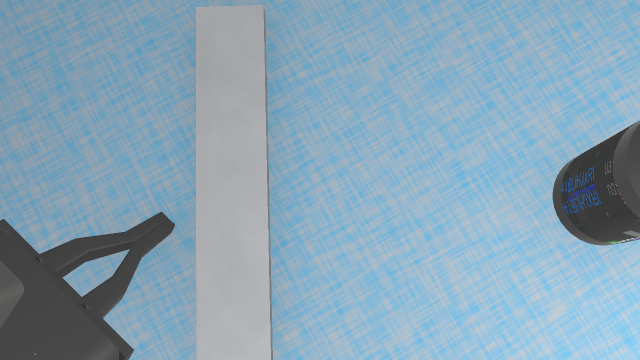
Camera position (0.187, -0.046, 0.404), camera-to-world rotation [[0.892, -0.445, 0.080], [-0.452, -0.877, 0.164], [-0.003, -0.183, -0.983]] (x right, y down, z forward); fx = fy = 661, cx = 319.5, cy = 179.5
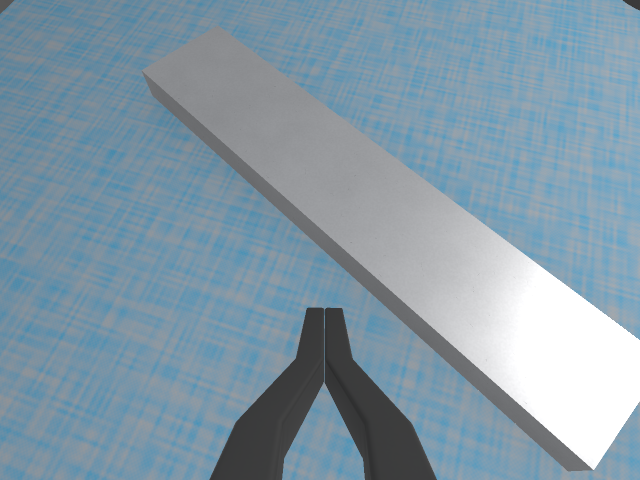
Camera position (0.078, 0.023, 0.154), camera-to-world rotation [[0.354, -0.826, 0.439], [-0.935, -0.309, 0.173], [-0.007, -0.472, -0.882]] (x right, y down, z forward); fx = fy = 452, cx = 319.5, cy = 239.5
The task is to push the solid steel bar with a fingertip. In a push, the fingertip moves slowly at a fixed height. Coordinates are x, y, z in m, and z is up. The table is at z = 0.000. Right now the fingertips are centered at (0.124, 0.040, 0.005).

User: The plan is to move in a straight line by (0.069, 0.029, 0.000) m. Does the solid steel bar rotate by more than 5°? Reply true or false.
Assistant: true

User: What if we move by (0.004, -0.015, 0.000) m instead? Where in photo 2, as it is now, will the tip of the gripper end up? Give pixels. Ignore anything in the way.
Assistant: (369, 324)
